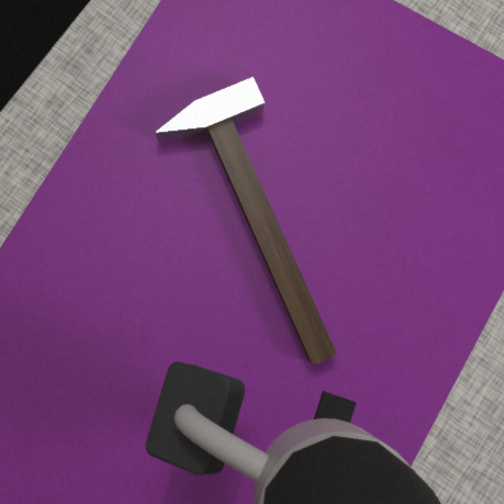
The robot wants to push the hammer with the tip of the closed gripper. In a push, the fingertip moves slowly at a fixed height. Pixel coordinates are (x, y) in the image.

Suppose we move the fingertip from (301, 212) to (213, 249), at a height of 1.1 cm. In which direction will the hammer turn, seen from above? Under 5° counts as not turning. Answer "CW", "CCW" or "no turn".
CW
